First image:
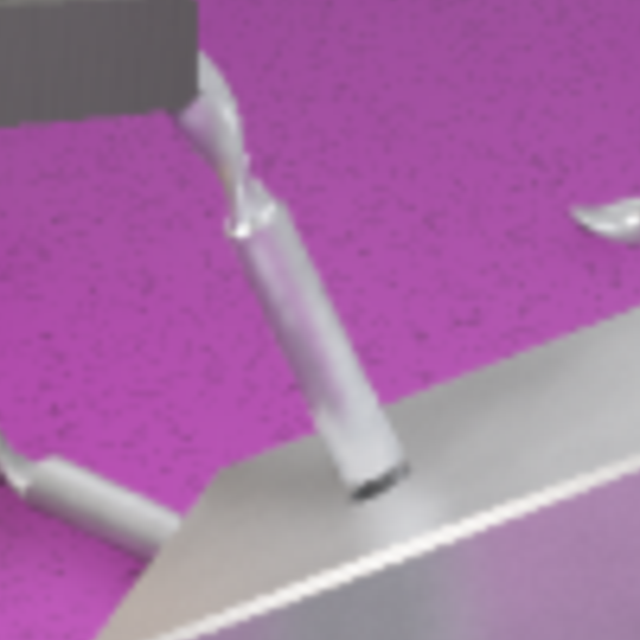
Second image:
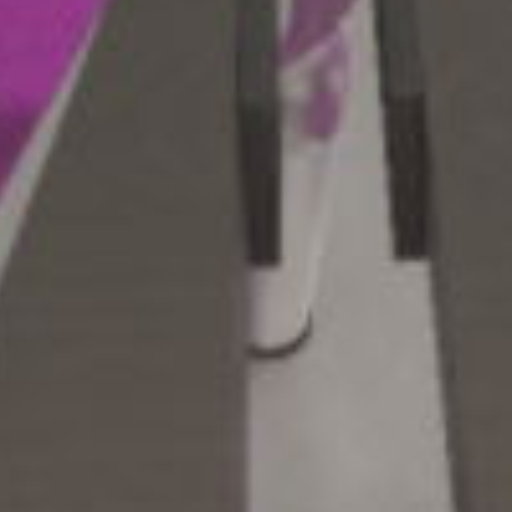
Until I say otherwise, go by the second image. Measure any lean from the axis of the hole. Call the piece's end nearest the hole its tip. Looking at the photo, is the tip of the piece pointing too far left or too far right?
It's pointing too far left.
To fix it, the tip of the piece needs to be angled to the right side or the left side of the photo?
It needs to be angled to the right side.
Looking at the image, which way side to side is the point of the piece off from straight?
Left
